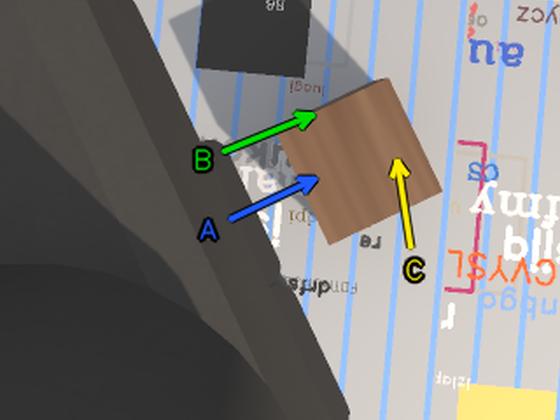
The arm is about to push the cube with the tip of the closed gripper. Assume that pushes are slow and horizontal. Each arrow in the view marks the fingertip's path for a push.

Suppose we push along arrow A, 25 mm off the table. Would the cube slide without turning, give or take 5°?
Yes.
